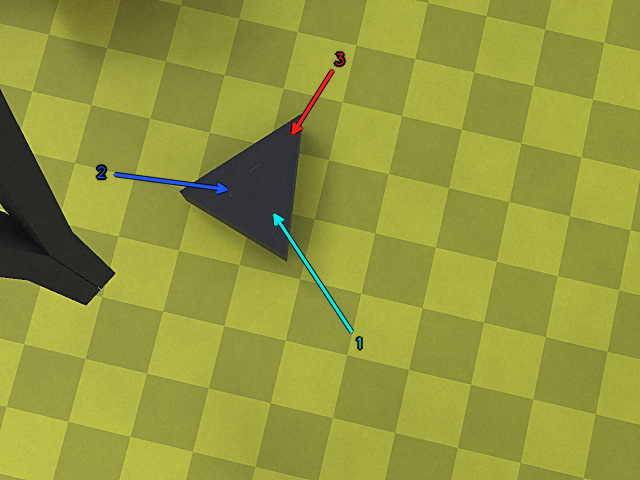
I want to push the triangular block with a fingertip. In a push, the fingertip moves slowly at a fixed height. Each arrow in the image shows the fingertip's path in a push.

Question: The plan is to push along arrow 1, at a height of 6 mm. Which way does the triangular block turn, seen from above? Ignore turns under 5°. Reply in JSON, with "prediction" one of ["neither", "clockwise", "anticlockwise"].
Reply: {"prediction": "clockwise"}
